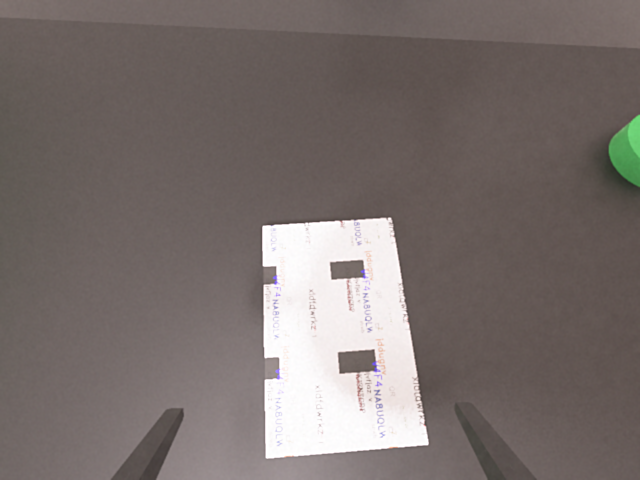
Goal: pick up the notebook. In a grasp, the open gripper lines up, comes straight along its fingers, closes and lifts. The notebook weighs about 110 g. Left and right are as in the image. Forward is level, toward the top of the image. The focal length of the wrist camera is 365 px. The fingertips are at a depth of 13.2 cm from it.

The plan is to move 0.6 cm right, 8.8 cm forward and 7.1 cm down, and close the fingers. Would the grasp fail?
Yes

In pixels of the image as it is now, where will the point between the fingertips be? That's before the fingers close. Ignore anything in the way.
[328, 250]

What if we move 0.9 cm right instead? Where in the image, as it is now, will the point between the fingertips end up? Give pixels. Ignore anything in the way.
[345, 408]

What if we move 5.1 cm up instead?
[319, 422]

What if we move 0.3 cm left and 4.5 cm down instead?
[313, 404]

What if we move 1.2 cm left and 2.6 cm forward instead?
[288, 334]

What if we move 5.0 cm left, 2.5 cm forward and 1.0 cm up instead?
[181, 334]

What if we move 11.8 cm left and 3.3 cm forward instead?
[22, 316]

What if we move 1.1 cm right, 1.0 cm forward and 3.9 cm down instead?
[343, 380]

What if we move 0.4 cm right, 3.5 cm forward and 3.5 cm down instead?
[327, 325]
